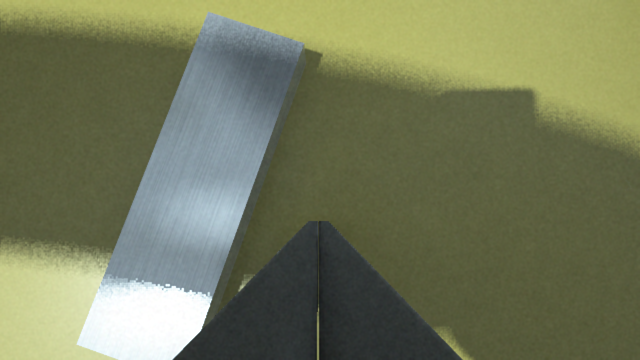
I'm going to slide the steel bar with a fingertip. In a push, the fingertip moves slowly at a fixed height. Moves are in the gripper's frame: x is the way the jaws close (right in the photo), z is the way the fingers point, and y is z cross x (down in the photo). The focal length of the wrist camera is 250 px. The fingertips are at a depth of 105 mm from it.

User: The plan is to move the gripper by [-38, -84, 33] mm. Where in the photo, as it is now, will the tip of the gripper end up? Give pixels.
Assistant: [233, 21]

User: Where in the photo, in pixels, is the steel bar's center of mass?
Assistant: [204, 187]

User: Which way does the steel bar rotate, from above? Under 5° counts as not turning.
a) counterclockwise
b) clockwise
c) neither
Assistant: a
